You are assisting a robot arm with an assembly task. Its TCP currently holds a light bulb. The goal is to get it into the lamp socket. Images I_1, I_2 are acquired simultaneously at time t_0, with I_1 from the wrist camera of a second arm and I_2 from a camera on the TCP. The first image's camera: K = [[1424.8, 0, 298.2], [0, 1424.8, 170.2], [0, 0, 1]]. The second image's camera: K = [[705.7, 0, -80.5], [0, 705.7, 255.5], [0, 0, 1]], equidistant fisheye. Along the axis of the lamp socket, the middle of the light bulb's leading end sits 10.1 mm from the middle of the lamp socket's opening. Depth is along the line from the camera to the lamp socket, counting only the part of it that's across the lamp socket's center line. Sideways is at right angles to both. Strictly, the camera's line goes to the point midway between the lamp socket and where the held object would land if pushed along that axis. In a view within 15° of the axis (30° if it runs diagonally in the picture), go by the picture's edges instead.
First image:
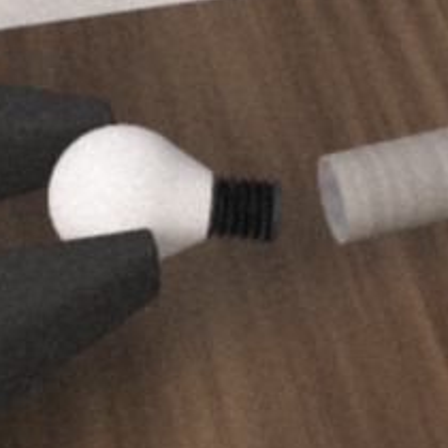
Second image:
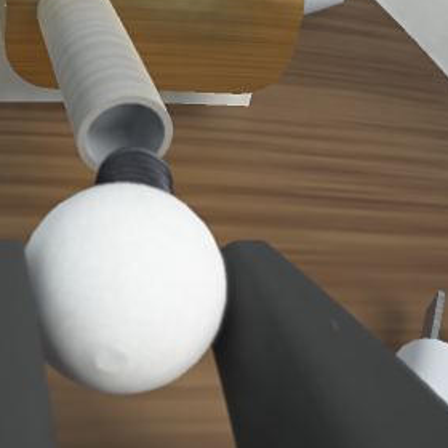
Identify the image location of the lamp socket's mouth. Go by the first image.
(332, 200)
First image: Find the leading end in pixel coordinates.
(276, 212)
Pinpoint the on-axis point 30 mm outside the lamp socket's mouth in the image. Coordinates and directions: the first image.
(167, 238)
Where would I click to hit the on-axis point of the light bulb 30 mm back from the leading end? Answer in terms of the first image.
(104, 195)
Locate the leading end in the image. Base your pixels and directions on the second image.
(134, 179)
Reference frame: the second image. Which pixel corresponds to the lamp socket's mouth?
(125, 137)
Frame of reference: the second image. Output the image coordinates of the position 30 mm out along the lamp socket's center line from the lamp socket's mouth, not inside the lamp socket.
(174, 271)
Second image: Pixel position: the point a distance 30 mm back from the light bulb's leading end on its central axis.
(119, 305)
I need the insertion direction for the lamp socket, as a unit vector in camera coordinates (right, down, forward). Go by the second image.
[0.00, -0.70, 0.71]
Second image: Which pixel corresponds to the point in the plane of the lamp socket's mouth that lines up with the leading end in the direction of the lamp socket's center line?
(120, 140)
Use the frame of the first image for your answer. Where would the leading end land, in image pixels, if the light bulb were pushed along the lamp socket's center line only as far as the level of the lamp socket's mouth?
(330, 199)
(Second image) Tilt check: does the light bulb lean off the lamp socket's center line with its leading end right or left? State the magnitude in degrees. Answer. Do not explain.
right, 12°
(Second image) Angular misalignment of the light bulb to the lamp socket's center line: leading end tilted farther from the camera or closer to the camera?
farther
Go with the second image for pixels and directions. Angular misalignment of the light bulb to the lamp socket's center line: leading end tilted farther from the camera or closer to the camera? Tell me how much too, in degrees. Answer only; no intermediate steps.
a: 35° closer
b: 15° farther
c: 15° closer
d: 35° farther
b
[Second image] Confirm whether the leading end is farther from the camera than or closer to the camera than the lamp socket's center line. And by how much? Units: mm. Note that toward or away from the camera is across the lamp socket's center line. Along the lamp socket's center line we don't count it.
farther, 0.2 mm
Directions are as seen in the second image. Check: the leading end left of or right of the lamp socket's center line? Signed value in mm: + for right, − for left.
-1.0
